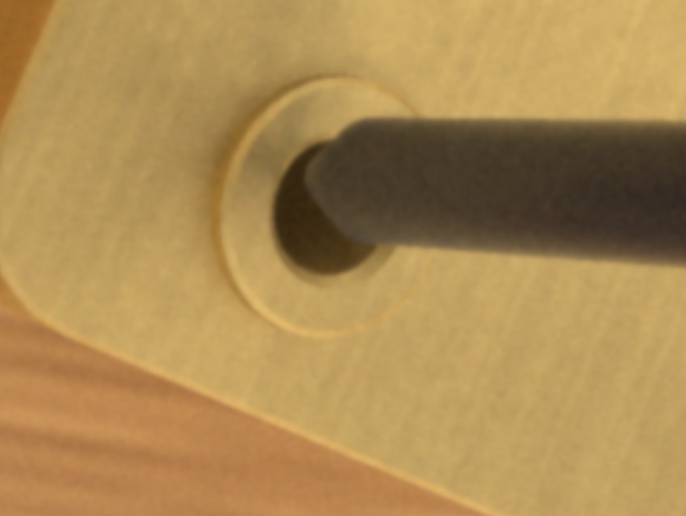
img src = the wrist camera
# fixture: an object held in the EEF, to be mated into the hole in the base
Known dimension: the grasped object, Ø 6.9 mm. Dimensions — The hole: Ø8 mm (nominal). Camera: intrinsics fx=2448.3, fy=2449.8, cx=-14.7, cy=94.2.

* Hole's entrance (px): (339, 209)
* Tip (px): (322, 178)
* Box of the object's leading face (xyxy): [305, 156, 338, 200]
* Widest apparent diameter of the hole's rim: 140 px
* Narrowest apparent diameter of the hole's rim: 117 px
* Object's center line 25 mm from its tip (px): (663, 193)
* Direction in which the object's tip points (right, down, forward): [-0.53, 0.00, 0.85]
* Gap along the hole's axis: 2 mm
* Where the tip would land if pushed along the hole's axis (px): (305, 173)
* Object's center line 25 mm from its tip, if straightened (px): (607, 256)

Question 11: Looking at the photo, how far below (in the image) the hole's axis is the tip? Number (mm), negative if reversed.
-1

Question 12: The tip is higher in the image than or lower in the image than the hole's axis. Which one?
Higher

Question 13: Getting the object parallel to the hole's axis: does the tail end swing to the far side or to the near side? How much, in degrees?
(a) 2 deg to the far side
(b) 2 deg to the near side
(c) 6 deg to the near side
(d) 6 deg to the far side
c

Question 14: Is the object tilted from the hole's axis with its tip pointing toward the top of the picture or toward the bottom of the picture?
Down

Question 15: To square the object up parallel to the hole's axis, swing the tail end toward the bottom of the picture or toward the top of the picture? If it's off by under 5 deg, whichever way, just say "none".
Down

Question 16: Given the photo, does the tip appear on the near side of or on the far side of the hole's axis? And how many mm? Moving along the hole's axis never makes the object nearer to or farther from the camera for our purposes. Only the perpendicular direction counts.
Near side, 3 mm

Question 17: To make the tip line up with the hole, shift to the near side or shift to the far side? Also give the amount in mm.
Far side, 3 mm
